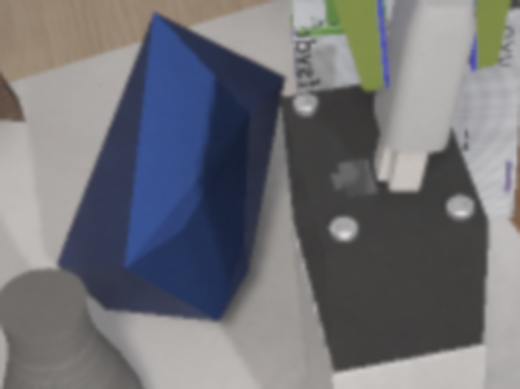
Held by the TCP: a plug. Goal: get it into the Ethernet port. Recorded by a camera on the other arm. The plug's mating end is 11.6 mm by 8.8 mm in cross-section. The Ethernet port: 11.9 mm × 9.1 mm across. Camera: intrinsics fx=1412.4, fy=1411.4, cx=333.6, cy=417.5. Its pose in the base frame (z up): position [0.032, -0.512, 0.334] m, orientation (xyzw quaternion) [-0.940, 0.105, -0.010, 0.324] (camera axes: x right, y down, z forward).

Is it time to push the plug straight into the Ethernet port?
No. Swing the plug's upper end 10° left and 4° away from the camera, pivoting on its tip. Shift the plug 9.8 mm left and 2.9 mm away from the camera. Then slide it straight in.
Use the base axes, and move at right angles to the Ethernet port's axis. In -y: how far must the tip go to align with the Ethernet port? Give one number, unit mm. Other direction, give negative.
-4.8
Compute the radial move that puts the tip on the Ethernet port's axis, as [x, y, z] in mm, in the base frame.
[-9.0, 4.8, 0.0]
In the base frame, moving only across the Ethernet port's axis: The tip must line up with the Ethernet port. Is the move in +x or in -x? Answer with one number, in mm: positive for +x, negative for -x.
-9.0
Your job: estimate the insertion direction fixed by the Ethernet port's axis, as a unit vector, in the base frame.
[0.00, 0.00, -1.00]
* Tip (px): [399, 172]
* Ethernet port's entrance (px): [357, 178]
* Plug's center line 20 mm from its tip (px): [413, 108]
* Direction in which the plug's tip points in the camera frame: [-0.12, 0.56, 0.82]
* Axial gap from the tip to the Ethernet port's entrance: 4.0 mm
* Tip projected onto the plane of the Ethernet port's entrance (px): [399, 185]
